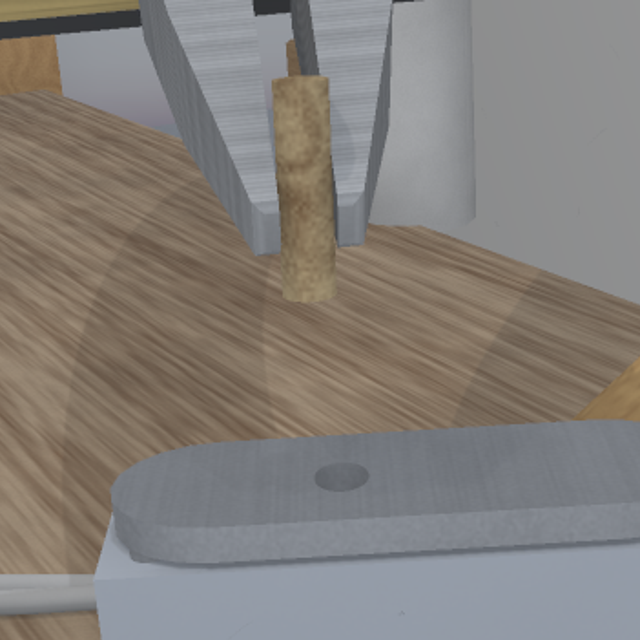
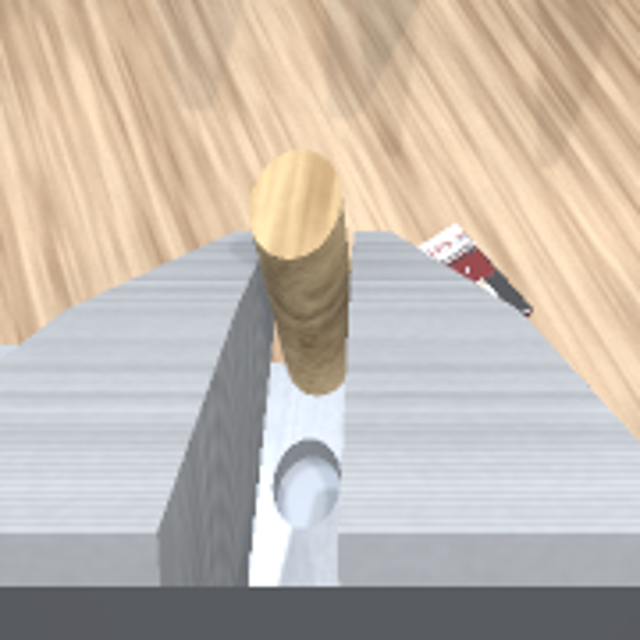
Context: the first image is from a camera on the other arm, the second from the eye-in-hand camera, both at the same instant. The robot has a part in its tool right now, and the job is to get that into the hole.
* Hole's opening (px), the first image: x=341, y=476
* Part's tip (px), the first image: x=309, y=293
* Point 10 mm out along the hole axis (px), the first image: x=337, y=407
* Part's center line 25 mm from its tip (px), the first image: x=300, y=89
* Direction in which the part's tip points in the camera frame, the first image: [0.04, 0.93, 0.36]
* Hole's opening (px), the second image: x=306, y=482
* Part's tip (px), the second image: x=321, y=347
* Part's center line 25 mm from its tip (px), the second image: x=296, y=210
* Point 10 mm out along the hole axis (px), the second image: x=301, y=445
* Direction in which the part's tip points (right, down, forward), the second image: [0.04, 0.59, 0.81]
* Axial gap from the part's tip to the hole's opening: 27 mm
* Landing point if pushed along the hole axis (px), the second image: x=333, y=461
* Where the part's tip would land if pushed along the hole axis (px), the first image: x=322, y=485

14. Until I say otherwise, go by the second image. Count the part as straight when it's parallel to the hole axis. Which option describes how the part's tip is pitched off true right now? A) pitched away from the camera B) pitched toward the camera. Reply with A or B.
A

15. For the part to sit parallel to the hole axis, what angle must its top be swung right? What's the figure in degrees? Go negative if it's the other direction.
+2

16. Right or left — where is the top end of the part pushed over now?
It is pushed over to the left.

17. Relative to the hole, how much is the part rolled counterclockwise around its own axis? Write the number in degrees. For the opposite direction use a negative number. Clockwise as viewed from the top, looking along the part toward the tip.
-2

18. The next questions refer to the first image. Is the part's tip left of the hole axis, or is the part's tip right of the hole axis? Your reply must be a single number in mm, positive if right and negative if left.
-3
